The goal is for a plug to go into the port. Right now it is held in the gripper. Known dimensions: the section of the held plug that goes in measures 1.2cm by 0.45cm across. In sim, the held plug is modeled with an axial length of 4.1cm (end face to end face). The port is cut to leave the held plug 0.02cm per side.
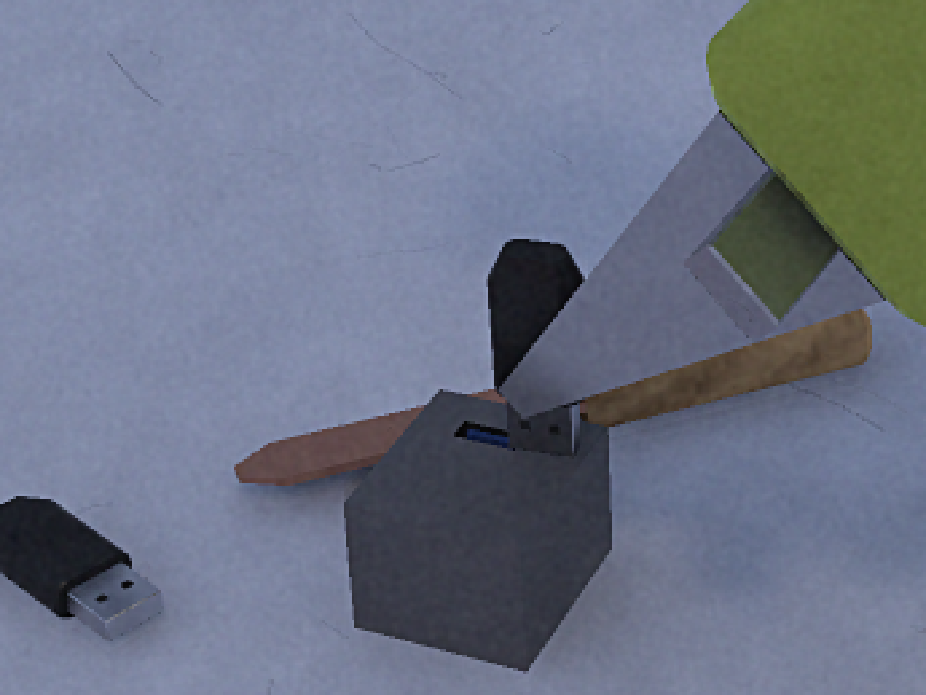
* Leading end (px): [545, 446]
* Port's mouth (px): [489, 435]
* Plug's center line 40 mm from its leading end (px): [534, 254]
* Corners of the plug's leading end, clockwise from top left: [516, 433], [581, 443], [574, 458], [508, 448]
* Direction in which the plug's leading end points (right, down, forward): [0.02, 0.87, 0.50]
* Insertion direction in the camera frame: [0.02, 0.88, 0.47]
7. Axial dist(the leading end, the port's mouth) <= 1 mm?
Yes
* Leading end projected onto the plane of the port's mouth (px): [545, 447]
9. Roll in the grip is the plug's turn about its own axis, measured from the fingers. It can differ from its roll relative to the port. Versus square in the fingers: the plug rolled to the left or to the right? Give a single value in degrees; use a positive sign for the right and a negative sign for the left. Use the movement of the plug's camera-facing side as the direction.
11
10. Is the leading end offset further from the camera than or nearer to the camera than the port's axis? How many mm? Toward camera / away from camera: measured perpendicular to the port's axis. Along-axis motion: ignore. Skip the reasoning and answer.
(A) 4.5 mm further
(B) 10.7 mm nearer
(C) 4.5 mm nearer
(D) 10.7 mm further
C
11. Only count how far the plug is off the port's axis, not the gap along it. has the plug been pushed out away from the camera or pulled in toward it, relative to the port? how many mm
pulled in toward the camera, 4.5 mm
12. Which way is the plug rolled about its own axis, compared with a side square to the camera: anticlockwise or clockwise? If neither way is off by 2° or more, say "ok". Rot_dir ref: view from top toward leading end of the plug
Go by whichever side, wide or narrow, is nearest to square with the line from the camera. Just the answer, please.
Clockwise
